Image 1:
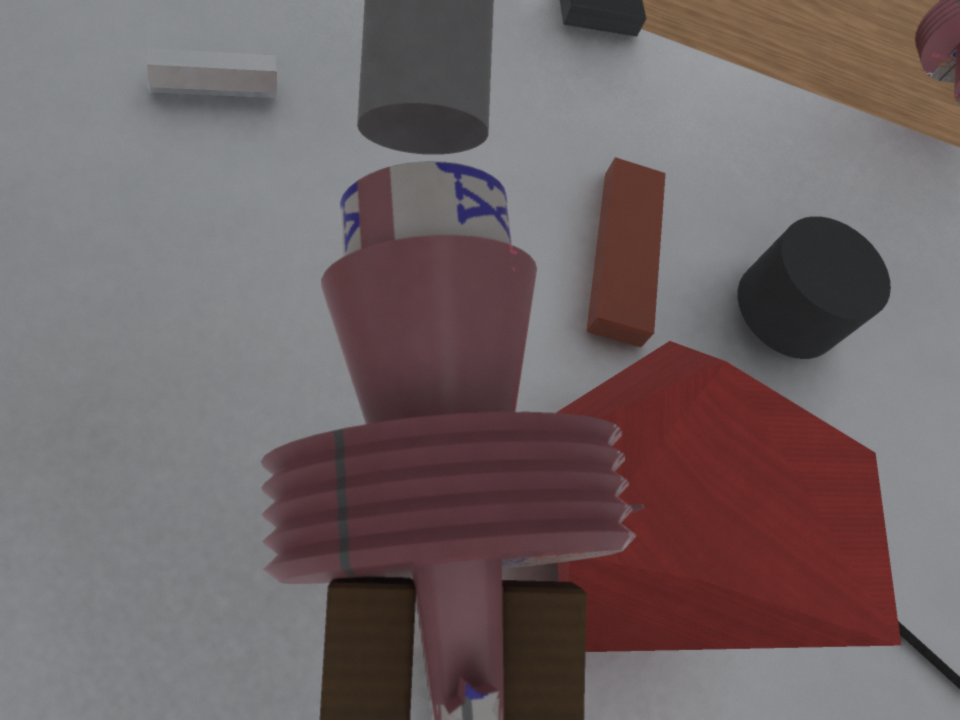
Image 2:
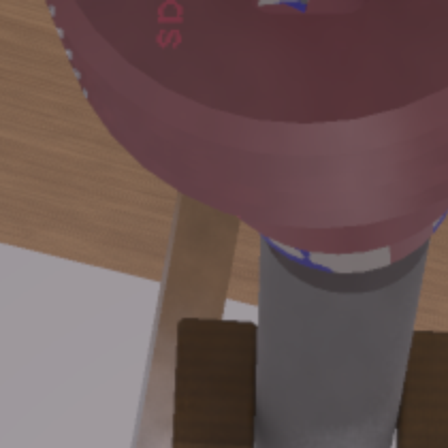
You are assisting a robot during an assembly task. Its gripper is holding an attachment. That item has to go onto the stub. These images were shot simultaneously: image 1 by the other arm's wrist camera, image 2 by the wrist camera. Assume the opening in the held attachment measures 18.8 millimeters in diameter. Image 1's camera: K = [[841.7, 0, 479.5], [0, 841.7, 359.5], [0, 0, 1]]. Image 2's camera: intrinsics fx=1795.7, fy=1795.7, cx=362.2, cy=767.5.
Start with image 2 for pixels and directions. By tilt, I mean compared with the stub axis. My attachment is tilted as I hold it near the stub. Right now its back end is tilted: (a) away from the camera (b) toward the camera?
b
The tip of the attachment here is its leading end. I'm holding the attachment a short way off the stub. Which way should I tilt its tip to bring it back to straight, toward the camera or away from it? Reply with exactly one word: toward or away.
toward
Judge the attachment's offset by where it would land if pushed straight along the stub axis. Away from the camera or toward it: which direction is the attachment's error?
Toward the camera.
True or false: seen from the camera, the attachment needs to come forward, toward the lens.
False
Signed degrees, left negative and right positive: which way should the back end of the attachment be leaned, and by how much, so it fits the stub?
+5.8°
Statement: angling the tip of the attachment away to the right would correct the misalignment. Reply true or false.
false
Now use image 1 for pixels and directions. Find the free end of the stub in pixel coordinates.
(423, 130)
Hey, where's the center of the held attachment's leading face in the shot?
(423, 202)
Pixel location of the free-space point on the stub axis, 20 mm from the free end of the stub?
(416, 277)
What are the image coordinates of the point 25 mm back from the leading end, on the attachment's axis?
(438, 386)
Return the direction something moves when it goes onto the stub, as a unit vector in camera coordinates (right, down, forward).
[0.04, -0.99, 0.12]
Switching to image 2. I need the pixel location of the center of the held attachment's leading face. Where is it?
(347, 166)
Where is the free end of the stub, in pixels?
(346, 218)
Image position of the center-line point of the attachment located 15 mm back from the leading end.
(338, 88)
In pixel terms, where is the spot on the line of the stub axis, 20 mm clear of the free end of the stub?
(360, 90)
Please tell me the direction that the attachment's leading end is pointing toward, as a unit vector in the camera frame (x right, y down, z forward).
[0.05, 0.13, 0.99]
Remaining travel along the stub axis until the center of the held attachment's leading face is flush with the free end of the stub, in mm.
10.2 mm
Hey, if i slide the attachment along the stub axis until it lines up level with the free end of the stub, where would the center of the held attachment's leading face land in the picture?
(341, 228)
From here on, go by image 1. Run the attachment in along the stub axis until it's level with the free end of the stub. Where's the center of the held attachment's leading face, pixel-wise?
(427, 127)
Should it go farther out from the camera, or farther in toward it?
Farther out from the camera, 1.2 mm.
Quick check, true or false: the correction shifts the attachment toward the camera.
False
